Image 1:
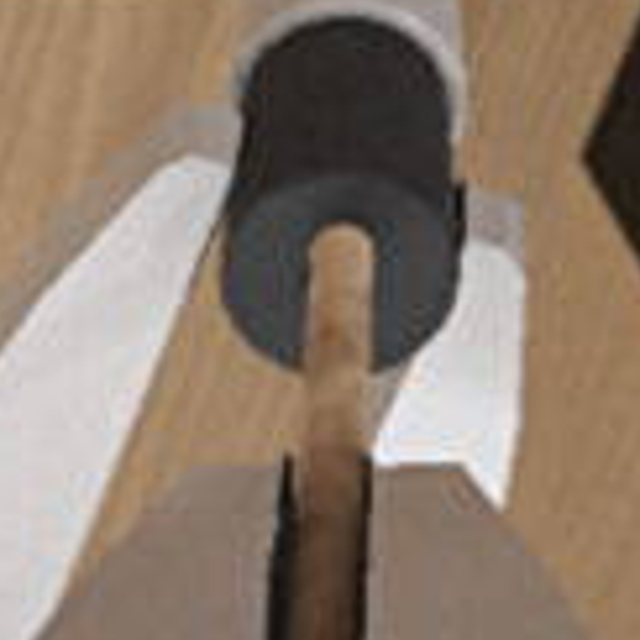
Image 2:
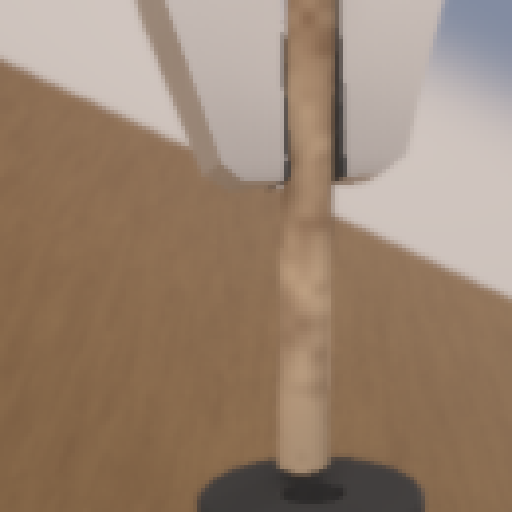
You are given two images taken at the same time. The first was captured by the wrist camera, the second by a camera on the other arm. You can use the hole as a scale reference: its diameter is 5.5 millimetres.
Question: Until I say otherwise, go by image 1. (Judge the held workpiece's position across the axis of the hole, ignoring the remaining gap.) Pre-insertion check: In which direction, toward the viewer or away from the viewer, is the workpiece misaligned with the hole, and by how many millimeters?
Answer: Toward the viewer, 3.8 mm
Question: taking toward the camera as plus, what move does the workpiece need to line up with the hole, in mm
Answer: -3.8 mm
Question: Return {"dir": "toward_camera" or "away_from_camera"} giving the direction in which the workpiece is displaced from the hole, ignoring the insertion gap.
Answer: {"dir": "toward_camera"}
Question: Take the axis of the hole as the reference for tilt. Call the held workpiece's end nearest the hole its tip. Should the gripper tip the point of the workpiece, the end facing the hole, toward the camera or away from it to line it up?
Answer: Away from it
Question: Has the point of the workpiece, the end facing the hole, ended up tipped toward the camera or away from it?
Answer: Toward the camera
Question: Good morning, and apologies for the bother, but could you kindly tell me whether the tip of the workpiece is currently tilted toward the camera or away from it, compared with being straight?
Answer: Toward
